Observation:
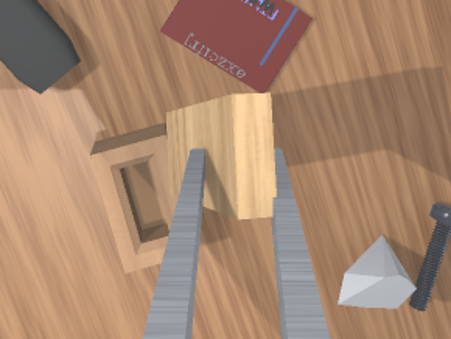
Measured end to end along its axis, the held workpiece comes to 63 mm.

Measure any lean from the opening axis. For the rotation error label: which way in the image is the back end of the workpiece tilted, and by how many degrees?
Right, 9°

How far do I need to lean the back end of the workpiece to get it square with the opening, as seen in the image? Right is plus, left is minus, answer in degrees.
-9°

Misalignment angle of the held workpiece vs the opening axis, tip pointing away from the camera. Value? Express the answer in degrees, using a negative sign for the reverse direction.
14

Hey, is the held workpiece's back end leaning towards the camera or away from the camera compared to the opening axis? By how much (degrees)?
14° towards

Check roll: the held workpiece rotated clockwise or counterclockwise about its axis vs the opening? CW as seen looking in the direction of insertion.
Clockwise

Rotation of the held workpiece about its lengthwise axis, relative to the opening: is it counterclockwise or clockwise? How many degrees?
14° clockwise

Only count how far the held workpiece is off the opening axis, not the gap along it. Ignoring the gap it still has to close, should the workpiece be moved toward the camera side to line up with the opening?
No
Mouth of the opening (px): x=145, y=204
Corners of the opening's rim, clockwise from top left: x=118, y=170, x=149, y=162, x=170, y=238, x=141, y=246
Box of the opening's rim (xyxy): [118, 162, 170, 246]
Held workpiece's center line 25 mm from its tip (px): x=203, y=153
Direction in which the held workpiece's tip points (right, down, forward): [-0.25, 0.12, 0.96]
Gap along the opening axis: 6.9 mm
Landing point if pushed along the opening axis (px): x=179, y=144
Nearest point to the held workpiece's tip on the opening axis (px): x=144, y=214
